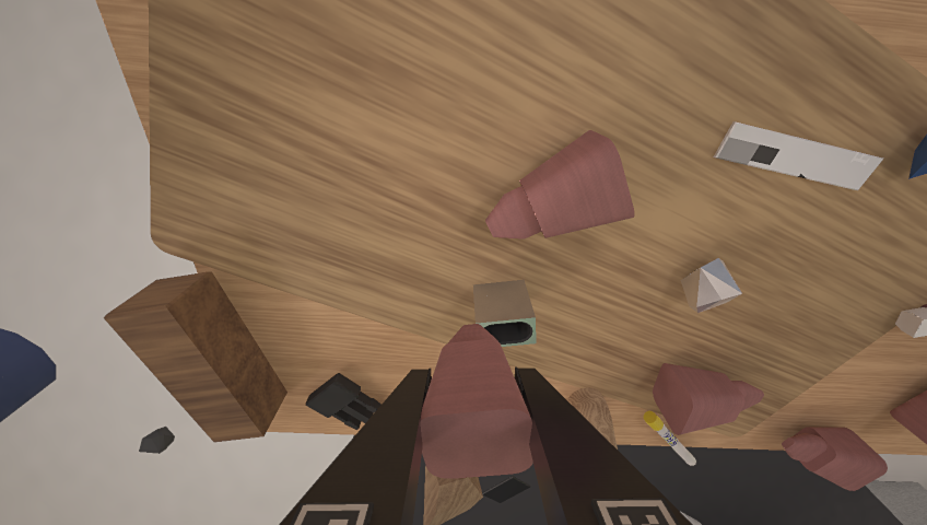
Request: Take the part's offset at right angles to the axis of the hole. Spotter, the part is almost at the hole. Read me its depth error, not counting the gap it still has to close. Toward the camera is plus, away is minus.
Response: +12.4 mm
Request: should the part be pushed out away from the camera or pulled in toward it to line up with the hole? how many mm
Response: pushed out away from the camera, 12.4 mm
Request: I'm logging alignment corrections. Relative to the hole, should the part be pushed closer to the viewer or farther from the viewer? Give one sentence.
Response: It should be pushed farther from the viewer.
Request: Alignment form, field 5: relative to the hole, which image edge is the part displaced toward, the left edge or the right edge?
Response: Left edge
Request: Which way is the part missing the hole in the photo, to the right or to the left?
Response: It's missing it to the left.
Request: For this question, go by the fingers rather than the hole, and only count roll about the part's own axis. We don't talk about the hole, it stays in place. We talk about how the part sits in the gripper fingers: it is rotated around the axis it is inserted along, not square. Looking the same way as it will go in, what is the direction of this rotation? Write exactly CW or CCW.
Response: CCW
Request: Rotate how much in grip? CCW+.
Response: -7°
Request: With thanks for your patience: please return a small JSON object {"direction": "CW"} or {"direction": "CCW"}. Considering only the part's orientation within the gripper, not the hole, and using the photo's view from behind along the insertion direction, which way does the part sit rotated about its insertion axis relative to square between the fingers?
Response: {"direction": "CCW"}
